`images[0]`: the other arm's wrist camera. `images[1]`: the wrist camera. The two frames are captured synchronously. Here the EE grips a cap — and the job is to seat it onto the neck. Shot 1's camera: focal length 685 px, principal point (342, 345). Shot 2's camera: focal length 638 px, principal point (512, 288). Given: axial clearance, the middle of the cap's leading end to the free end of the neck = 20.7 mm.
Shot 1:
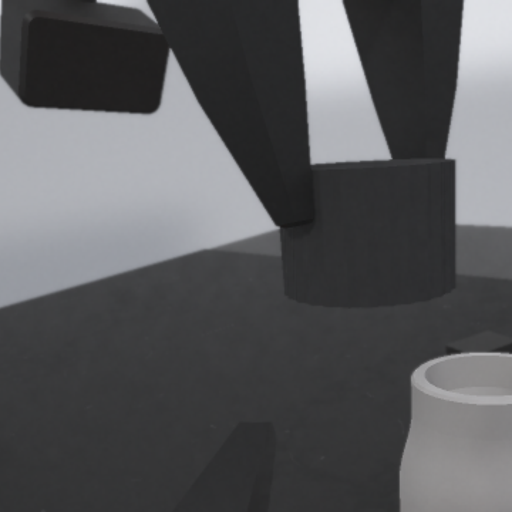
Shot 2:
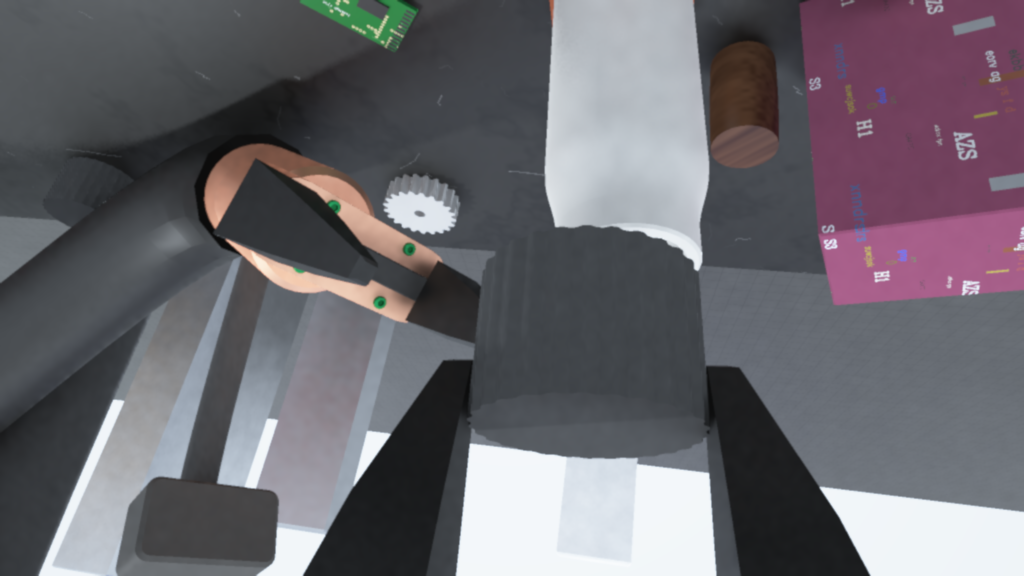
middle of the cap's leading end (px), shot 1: (369, 287)
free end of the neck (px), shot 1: (486, 374)
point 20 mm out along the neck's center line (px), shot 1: (487, 294)
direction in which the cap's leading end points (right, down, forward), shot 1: [0.05, 0.96, 0.29]
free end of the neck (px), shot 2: (627, 266)
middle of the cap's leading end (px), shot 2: (588, 283)
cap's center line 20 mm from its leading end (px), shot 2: (586, 376)
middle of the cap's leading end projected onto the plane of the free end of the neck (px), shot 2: (589, 200)
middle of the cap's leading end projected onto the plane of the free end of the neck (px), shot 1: (373, 364)
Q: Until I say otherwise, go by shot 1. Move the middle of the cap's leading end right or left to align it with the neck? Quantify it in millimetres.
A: 28.5 mm right
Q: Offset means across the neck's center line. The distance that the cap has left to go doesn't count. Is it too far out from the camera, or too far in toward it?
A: Too far out from the camera, 8.8 mm.
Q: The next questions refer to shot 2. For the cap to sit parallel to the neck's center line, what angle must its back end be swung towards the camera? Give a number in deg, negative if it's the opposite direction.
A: 0
